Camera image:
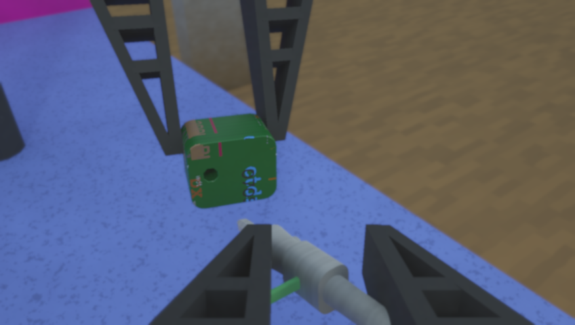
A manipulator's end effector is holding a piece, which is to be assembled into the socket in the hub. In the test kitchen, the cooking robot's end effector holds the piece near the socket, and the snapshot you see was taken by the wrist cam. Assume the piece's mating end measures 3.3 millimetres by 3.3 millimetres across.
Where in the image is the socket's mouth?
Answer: (210,175)

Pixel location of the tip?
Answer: (239,222)

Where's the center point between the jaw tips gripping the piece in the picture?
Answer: (317,249)

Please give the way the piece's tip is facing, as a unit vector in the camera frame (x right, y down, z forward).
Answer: [-0.60, -0.28, 0.75]

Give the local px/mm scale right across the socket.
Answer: 3.8

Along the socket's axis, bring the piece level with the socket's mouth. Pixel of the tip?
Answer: (226,187)

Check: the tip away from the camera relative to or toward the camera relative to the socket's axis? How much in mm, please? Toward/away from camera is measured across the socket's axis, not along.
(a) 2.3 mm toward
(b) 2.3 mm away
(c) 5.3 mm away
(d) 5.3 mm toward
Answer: c

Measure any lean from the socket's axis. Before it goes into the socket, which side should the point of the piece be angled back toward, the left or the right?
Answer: It should be angled back toward the right.

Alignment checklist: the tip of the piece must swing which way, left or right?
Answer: right

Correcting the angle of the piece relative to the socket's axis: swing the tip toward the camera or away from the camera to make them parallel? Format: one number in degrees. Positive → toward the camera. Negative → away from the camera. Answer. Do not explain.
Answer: 3

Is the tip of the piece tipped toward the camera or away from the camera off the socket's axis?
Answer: away

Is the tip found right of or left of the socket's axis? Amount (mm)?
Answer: right, 2.9 mm
